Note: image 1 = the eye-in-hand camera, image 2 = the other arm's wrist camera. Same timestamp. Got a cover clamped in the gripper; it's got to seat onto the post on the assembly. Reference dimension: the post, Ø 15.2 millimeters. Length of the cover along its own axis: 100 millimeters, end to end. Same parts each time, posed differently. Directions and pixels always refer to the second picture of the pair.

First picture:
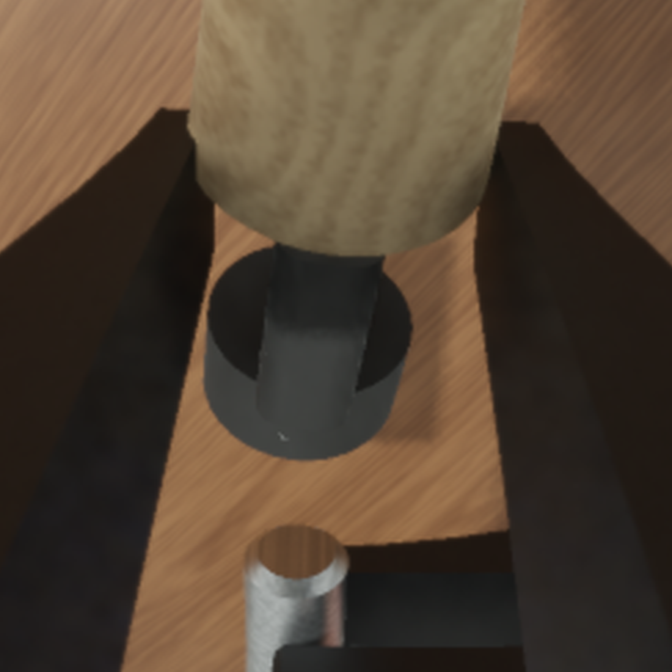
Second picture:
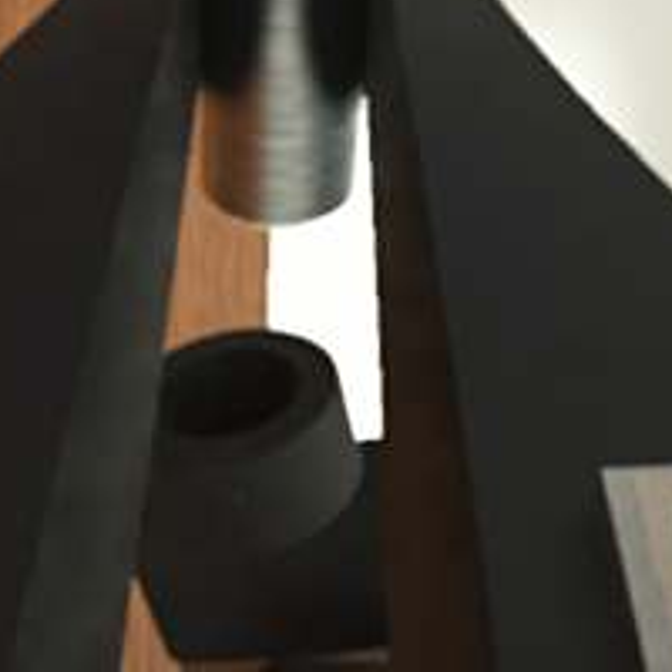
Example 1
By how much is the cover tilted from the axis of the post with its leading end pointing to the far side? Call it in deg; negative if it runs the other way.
+7

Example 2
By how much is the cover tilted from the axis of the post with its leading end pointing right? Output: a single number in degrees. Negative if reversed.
-14
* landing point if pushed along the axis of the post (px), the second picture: x=230, y=192

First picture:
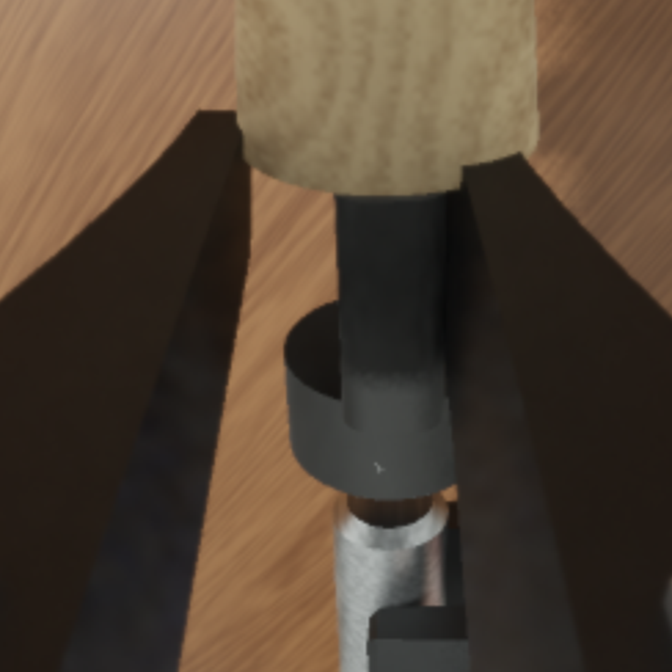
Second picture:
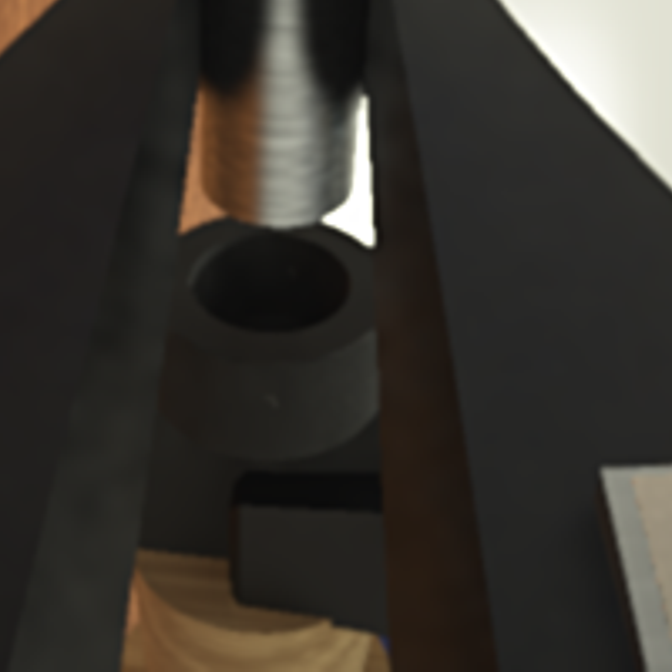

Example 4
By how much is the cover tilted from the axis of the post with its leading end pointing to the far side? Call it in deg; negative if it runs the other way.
0

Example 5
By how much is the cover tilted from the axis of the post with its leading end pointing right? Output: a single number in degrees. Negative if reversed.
0
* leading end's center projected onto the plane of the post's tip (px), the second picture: x=274, y=198

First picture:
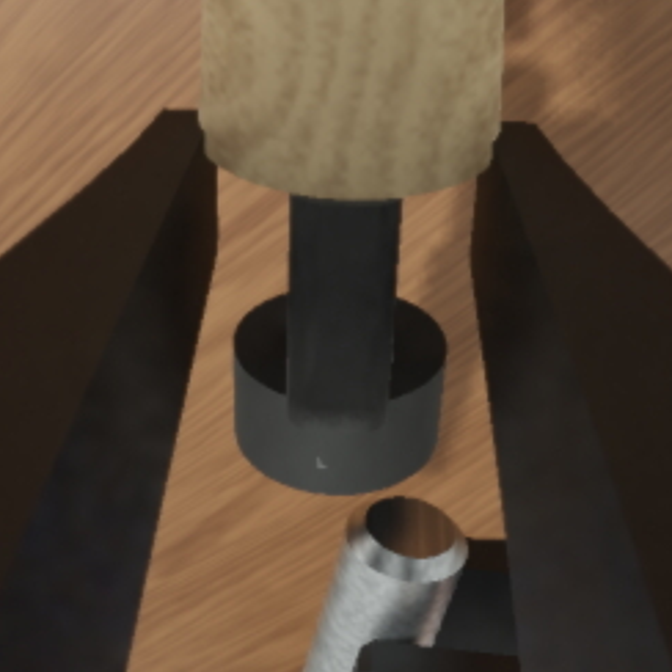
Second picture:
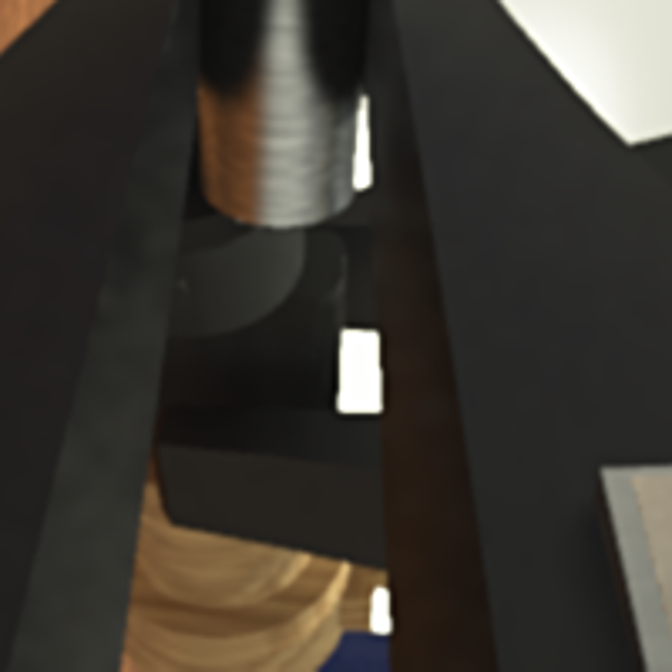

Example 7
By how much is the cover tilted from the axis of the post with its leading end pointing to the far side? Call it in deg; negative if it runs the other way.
-9

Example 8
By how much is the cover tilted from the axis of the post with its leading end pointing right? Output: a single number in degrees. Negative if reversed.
-3
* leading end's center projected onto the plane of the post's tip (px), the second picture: x=184, y=131

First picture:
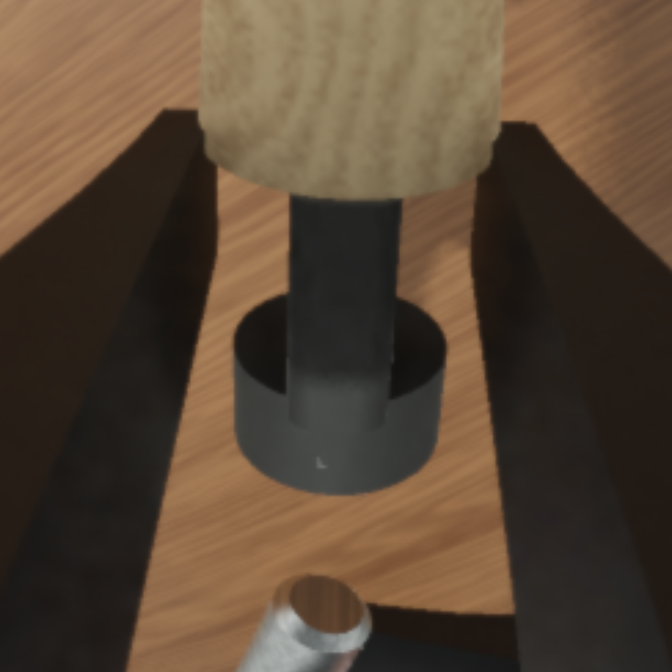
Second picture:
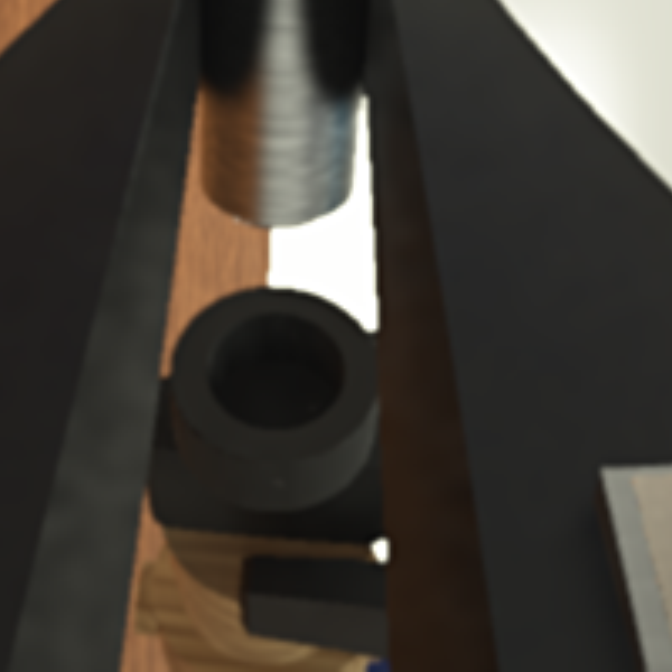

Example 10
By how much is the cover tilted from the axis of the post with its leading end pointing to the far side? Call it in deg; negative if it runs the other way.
-17

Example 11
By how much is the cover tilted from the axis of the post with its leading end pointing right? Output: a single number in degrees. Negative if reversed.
0
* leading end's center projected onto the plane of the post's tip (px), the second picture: x=286, y=144

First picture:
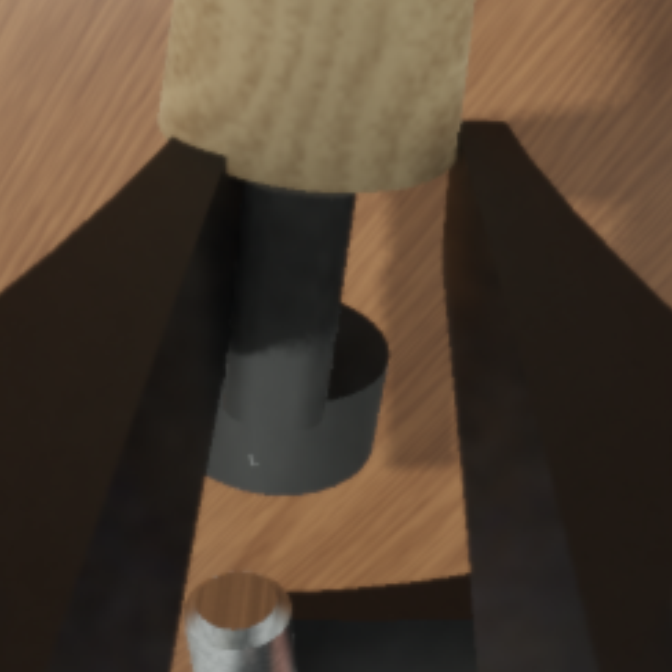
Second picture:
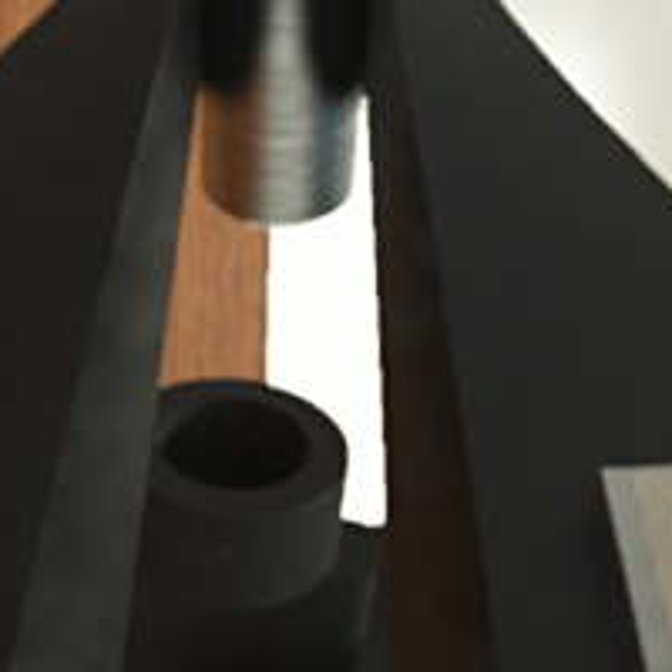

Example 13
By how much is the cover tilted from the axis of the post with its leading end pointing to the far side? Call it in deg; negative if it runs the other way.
+9

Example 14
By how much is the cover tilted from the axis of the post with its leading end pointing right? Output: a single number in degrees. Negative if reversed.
+3
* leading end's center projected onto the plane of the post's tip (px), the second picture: x=238, y=233
